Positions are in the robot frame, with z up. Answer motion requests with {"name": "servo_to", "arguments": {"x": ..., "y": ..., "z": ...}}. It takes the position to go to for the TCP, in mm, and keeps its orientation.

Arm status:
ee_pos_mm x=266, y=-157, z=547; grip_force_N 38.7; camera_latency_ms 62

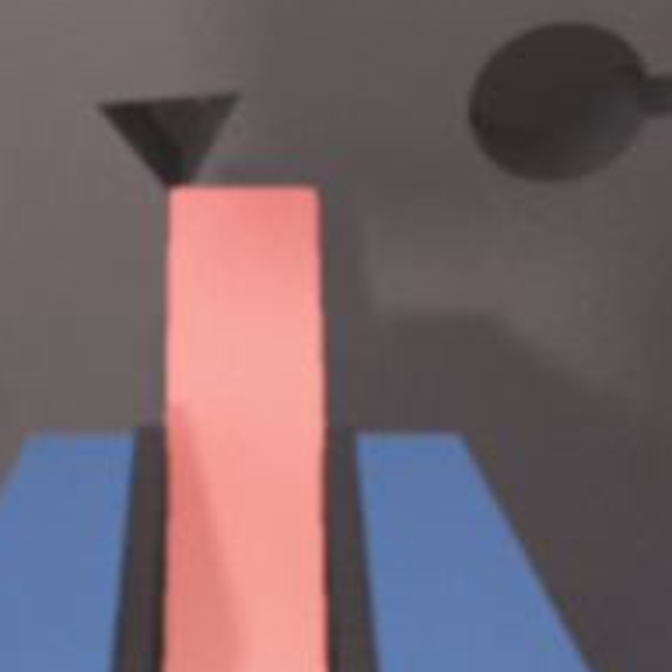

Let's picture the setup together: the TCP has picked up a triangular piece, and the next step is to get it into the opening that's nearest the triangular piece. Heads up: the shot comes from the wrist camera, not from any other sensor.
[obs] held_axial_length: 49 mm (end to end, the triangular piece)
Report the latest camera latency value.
62 ms
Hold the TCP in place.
{"name": "servo_to", "arguments": {"x": 266, "y": -157, "z": 547}}
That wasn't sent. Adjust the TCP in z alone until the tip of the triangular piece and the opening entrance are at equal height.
{"name": "servo_to", "arguments": {"x": 266, "y": -157, "z": 538}}
